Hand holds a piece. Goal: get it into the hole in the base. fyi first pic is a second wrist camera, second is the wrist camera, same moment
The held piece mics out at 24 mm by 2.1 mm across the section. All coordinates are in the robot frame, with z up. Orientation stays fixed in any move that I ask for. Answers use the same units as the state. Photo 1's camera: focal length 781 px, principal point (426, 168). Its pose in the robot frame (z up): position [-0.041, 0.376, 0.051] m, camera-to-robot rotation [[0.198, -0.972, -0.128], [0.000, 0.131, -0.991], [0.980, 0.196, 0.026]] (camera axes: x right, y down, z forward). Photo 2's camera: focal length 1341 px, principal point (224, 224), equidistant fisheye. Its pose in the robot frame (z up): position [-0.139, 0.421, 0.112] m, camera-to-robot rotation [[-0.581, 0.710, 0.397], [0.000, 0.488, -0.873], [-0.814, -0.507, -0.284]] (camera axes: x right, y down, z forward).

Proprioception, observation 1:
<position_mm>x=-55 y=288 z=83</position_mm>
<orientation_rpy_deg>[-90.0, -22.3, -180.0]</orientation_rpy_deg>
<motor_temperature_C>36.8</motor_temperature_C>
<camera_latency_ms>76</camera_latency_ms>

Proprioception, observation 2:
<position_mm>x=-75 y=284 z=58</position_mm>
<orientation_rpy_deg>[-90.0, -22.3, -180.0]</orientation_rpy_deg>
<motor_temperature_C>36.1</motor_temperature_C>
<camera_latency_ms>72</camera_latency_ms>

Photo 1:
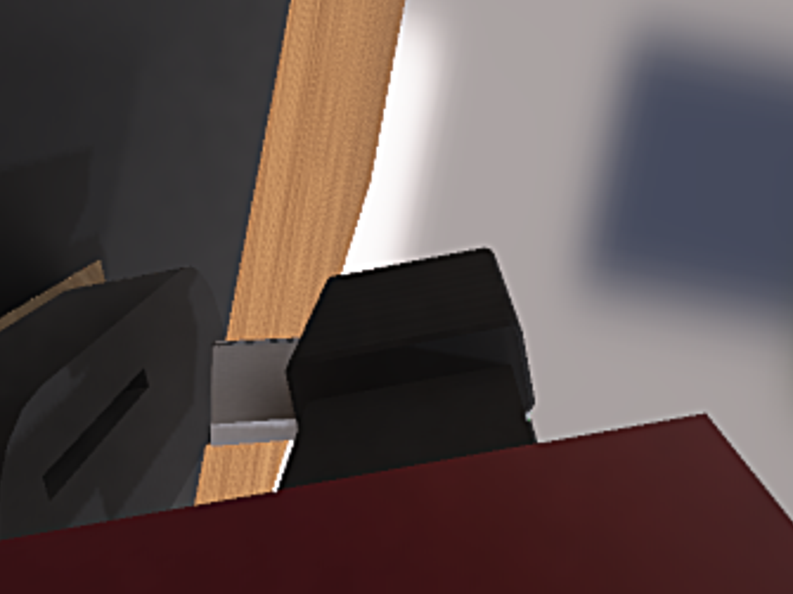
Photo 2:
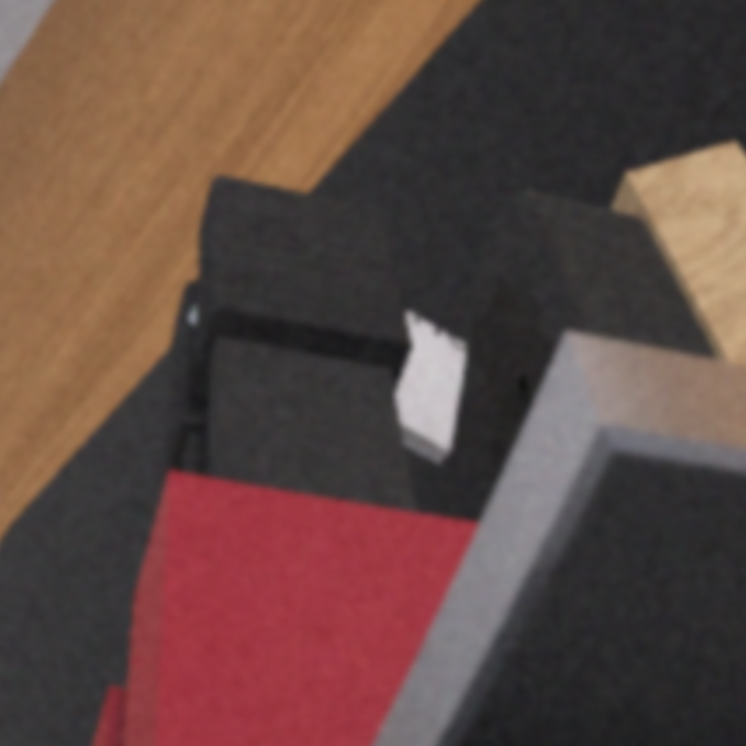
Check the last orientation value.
[-90.0, -22.3, -180.0]

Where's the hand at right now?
x=-75 y=284 z=58

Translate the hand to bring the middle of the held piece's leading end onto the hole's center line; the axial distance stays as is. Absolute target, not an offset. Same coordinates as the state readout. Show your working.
Now at x=-75 y=284 z=58
Move by x=0 y=5 z=0
x: -75 + 0 = -75
y: 284 + 5 = 289
z: 58 + 0 = 58
Final answer: x=-75 y=289 z=58
